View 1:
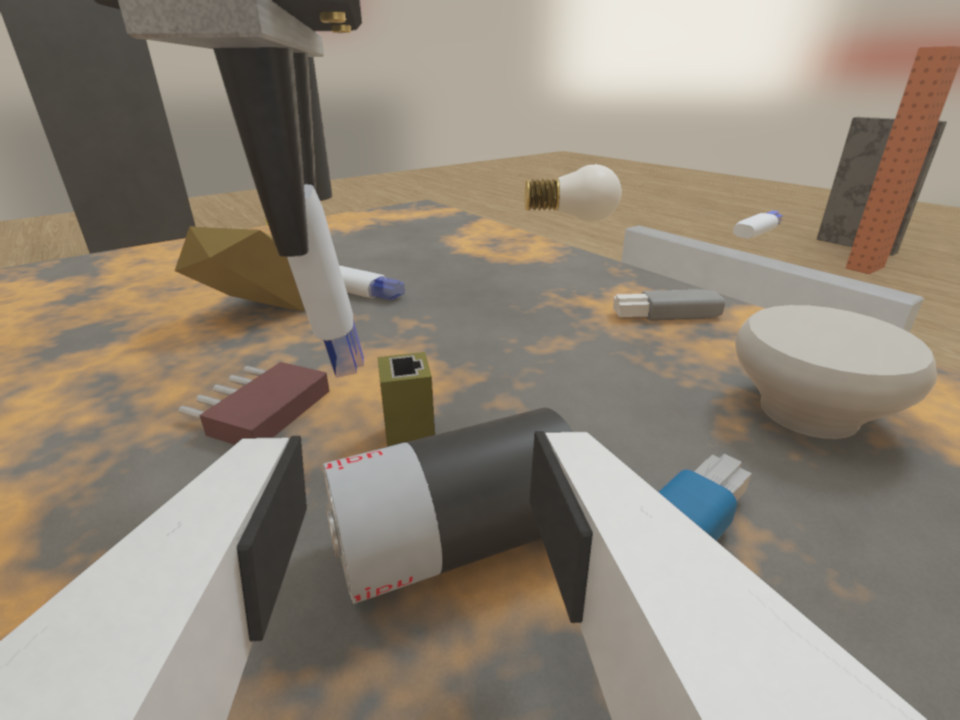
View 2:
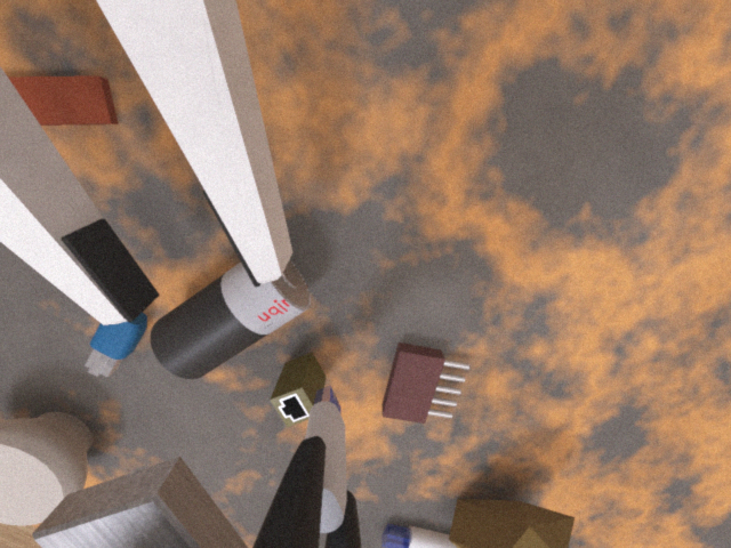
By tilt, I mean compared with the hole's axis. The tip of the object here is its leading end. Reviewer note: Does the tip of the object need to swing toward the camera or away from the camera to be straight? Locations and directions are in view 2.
The tip needs to swing 8° toward the camera.
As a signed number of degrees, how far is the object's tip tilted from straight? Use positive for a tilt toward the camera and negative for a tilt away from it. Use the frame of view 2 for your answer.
-8°
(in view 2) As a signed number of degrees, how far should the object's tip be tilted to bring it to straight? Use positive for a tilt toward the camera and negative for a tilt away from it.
+8°
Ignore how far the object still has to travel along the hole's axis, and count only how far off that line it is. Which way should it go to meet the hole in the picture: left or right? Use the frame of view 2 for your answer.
Left
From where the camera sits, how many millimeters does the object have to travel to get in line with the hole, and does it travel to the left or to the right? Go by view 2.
13.9 mm, to the left
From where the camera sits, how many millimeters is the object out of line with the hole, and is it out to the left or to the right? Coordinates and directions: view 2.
13.9 mm, to the right
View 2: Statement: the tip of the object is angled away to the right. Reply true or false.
false
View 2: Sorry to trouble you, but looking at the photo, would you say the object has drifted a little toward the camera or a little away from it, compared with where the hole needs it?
toward
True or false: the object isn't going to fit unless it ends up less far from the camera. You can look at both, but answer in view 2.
False
